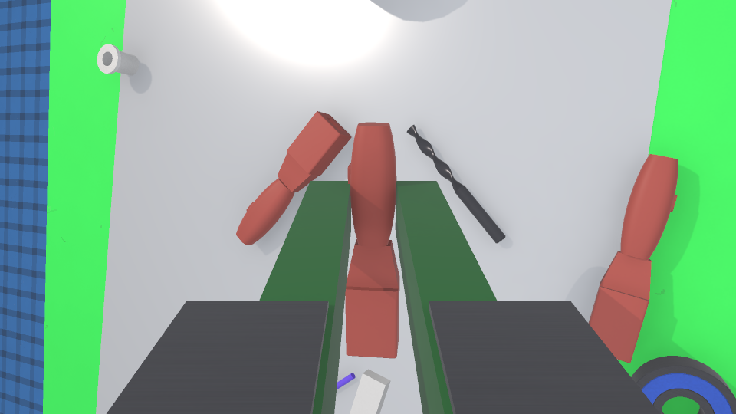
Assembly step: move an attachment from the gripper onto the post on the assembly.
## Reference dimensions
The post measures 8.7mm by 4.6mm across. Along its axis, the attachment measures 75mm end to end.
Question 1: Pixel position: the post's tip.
[376, 376]
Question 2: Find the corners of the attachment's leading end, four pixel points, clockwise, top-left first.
[351, 336], [398, 338], [396, 359], [345, 356]
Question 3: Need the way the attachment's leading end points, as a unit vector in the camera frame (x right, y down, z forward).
[0.00, 0.96, 0.29]
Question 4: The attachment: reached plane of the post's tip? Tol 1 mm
no
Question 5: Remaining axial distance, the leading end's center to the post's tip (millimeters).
8.0 mm
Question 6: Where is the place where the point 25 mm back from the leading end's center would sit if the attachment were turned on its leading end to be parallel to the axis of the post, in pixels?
[395, 278]
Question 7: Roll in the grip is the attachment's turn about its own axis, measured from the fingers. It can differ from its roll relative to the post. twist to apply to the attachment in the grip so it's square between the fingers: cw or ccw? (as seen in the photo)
ccw
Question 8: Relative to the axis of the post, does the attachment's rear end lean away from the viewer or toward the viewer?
toward
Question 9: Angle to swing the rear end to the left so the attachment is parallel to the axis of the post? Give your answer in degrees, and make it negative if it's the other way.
-15
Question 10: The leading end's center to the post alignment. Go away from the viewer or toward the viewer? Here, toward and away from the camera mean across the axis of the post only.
toward
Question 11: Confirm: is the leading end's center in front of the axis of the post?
no
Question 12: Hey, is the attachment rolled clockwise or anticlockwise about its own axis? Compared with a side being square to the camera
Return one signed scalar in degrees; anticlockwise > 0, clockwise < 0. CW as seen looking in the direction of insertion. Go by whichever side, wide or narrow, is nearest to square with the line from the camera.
-6
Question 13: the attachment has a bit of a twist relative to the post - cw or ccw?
ccw
